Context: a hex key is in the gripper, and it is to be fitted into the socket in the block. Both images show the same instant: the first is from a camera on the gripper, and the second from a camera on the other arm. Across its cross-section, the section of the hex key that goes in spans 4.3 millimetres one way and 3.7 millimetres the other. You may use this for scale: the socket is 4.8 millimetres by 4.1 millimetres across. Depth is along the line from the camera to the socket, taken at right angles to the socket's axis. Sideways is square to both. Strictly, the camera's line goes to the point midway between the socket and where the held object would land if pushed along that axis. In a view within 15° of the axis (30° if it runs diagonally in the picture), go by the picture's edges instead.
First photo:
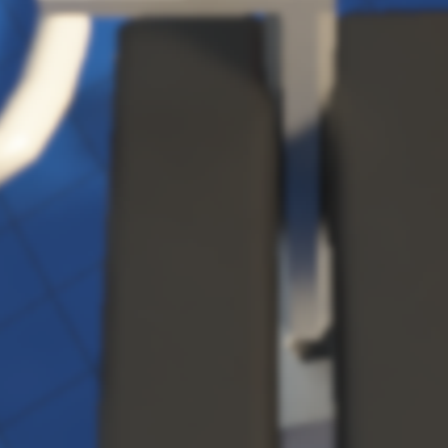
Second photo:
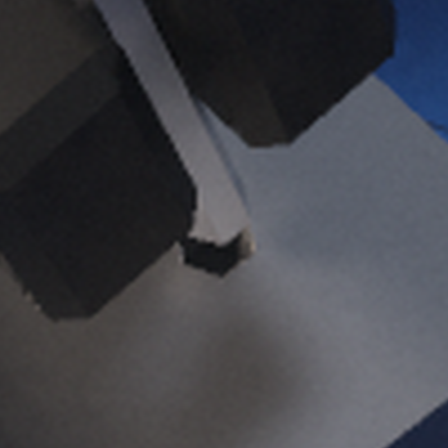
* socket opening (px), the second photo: [214, 239]
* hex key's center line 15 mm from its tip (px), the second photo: [163, 109]
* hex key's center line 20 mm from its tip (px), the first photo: [302, 190]
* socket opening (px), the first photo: [315, 338]
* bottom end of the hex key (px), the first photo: [304, 319]
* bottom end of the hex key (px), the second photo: [218, 214]
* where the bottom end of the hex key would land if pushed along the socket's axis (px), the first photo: [315, 338]
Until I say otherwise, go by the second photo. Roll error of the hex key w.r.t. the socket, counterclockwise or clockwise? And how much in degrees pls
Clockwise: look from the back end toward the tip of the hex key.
clockwise, 1.9 deg
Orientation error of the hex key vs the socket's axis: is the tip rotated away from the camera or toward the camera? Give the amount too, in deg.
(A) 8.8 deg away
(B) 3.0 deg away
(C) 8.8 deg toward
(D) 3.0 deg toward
A
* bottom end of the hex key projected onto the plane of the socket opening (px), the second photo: [214, 239]
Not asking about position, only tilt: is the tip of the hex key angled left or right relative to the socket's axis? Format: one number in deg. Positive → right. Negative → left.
14.6
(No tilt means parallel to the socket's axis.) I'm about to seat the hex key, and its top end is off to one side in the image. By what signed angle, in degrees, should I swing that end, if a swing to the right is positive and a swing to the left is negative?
14.6°
